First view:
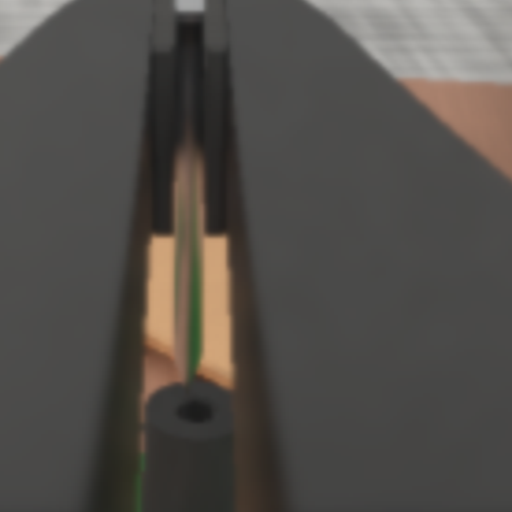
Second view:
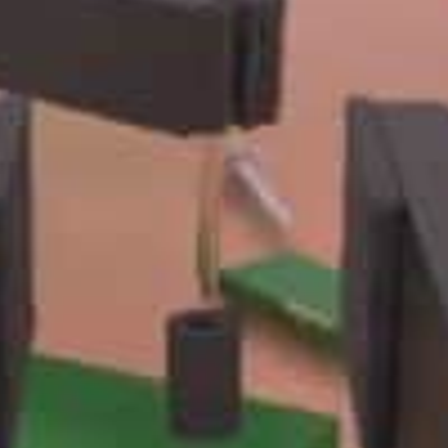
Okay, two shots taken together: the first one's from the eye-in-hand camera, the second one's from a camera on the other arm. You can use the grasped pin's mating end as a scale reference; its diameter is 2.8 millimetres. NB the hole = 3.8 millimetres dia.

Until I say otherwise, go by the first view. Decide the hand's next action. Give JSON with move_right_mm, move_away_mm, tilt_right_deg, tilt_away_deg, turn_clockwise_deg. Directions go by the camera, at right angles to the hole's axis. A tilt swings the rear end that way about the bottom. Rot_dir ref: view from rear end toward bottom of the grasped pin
{"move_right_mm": 0.9, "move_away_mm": 0.9, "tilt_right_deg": 2, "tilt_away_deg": -1, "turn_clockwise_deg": 0}
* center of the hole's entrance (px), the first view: (196, 408)
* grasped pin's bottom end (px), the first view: (187, 393)
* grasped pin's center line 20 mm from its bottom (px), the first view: (188, 201)
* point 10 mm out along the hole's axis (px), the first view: (200, 317)
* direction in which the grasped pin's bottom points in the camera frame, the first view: [-0.01, 0.95, 0.31]
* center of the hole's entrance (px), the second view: (204, 322)
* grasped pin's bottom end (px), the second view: (205, 302)
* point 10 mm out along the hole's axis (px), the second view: (203, 248)
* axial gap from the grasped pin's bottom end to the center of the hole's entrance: 2.2 mm
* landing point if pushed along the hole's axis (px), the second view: (205, 319)
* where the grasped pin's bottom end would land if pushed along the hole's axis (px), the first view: (186, 413)
